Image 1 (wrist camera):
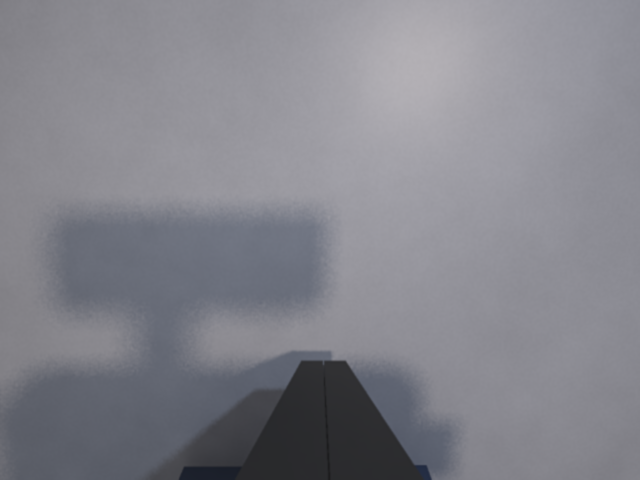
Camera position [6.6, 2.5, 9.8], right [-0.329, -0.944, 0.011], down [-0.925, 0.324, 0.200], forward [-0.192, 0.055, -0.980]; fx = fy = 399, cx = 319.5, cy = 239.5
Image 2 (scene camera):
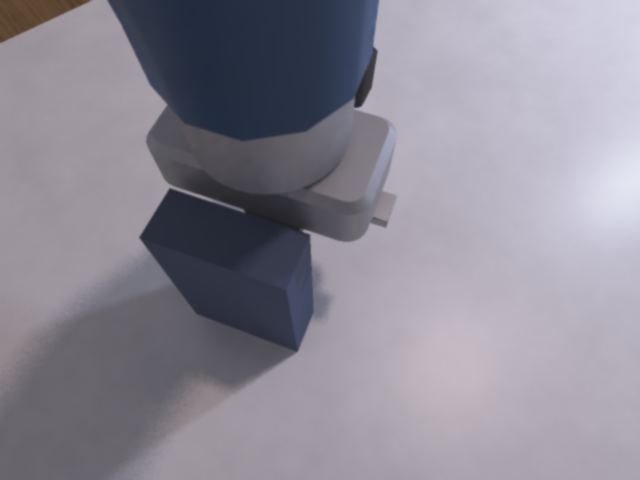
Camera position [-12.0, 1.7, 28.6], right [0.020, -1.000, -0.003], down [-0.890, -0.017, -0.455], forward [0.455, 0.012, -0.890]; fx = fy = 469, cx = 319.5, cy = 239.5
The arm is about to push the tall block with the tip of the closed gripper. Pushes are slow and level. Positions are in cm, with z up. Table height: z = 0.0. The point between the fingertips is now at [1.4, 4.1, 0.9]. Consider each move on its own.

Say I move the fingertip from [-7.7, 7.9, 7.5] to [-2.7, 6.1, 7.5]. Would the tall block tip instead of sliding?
Yes.

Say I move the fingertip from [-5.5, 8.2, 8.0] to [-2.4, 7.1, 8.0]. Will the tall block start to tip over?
Yes
